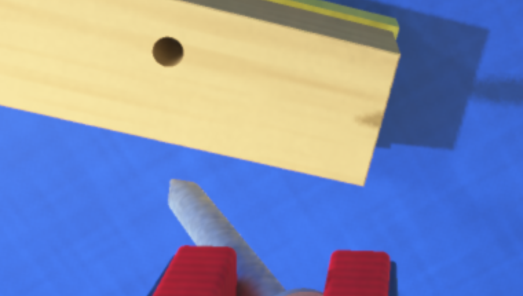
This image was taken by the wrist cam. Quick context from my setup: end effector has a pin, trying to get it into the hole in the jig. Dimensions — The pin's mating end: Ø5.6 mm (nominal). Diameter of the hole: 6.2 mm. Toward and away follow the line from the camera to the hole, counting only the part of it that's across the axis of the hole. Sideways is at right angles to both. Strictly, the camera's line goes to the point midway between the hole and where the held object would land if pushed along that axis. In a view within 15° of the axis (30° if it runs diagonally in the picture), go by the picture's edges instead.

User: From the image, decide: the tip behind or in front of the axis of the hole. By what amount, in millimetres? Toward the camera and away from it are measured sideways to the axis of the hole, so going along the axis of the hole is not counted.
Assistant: 7.7 mm behind
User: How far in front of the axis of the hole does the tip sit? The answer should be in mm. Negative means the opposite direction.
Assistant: -7.7
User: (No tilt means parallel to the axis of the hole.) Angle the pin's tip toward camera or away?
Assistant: toward
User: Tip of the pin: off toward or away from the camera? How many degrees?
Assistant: Away, 10°
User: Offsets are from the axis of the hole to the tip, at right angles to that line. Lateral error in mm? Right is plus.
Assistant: 10.3 mm
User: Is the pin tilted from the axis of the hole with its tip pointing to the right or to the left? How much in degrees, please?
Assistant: 19 deg left
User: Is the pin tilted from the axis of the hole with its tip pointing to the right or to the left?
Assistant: left
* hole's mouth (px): (168, 51)
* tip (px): (172, 181)
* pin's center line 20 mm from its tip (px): (206, 225)
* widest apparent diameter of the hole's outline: 32 px
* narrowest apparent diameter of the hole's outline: 30 px
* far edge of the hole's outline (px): (161, 65)
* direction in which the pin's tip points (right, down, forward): [-0.43, -0.25, 0.87]
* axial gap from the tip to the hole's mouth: 41.9 mm
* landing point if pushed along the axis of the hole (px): (200, 106)
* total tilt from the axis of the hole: 21 deg
